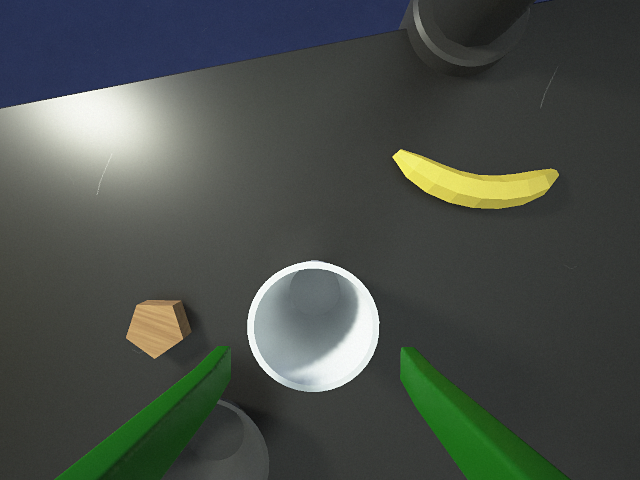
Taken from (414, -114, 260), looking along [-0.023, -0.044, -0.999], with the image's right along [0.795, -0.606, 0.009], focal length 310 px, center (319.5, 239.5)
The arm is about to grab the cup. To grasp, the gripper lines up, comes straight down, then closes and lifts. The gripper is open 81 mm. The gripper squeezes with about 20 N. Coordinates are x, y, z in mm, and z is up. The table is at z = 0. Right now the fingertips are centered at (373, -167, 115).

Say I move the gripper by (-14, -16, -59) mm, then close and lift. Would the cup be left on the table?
Yes

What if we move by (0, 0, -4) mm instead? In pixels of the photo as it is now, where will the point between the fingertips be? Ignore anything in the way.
(316, 360)

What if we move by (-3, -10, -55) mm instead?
(322, 340)

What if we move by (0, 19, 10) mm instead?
(290, 341)

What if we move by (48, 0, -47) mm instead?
(376, 284)
